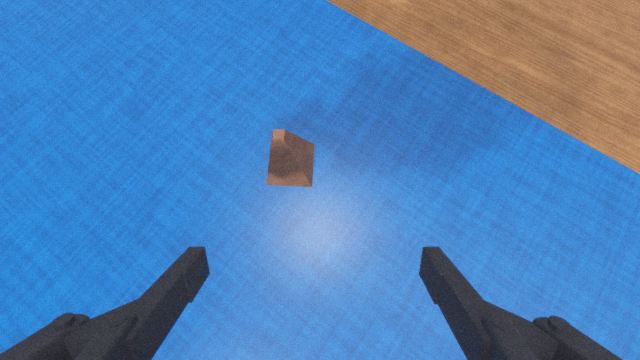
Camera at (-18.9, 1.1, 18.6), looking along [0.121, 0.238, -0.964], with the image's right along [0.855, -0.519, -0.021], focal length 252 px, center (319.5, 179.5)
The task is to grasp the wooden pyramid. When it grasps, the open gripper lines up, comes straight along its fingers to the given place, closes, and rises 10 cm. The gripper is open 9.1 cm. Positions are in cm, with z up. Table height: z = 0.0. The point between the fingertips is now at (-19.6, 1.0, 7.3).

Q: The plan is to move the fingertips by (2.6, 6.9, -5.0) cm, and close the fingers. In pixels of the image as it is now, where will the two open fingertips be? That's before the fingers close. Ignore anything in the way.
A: (233, 148) and (363, 147)

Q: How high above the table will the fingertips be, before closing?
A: 2.3 cm

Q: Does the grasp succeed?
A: Yes.

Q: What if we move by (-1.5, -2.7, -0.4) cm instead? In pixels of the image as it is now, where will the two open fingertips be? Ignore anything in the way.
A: (206, 337) and (428, 339)

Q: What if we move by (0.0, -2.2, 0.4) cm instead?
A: (225, 309) and (458, 311)
